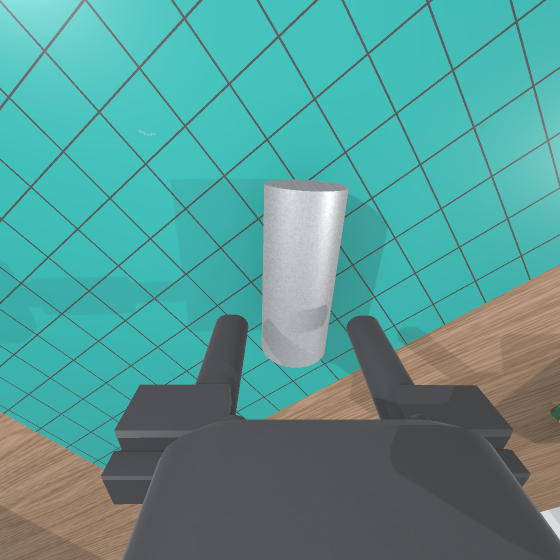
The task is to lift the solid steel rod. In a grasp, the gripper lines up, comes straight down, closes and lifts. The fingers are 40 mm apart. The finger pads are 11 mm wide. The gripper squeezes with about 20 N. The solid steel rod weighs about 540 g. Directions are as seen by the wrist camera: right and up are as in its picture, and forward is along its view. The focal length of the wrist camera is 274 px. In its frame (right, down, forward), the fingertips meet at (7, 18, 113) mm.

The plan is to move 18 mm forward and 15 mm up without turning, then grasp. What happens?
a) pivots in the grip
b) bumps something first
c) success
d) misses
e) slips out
c

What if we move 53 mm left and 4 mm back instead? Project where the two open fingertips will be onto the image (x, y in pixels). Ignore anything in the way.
(113, 325) and (214, 326)

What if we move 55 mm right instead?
(382, 324) and (478, 324)

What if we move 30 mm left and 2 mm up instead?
(175, 320) and (272, 320)

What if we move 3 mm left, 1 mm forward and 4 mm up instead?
(242, 314) and (337, 314)

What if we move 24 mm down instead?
(248, 383) and (345, 383)

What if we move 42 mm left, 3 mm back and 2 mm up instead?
(144, 320) and (244, 321)
